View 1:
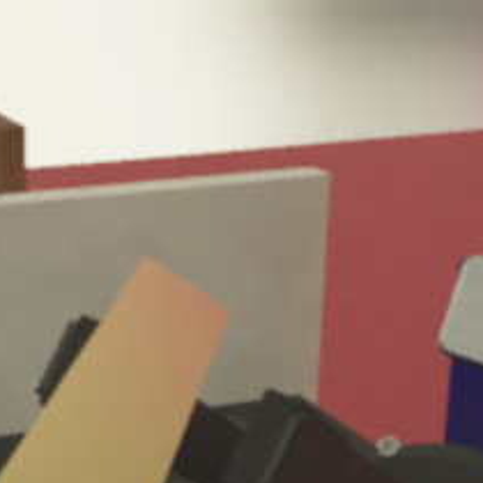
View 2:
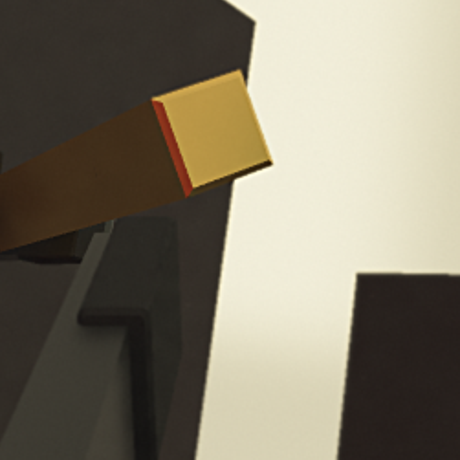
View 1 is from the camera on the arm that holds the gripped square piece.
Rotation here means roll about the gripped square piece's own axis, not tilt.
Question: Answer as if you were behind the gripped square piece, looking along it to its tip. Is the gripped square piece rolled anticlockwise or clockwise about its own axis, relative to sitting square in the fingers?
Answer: clockwise
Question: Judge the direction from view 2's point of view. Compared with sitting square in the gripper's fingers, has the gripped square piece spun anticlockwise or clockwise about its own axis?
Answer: anticlockwise
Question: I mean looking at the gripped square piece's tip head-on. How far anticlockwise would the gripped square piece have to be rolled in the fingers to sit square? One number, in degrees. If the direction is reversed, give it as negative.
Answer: -31
